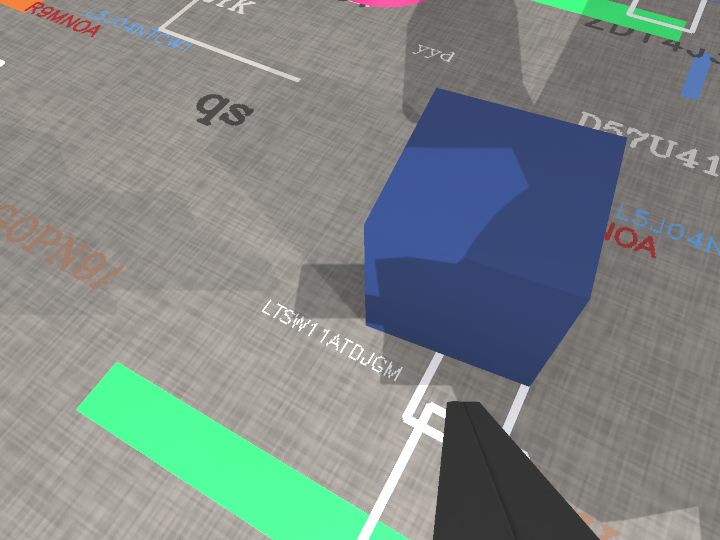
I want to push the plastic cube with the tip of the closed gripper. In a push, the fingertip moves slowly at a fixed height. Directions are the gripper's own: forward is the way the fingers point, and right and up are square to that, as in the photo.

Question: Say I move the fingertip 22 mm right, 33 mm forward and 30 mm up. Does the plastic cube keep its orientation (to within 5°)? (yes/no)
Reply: no

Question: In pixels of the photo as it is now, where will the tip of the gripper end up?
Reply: [532, 243]

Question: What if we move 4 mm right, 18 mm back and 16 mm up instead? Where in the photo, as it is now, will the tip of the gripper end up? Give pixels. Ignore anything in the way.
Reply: [507, 385]

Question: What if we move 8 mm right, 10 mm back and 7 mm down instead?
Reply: [507, 473]

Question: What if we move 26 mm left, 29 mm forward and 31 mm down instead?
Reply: [347, 458]

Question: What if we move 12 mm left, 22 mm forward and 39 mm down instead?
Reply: [398, 499]

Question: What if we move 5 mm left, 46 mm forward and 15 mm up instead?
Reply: [419, 282]
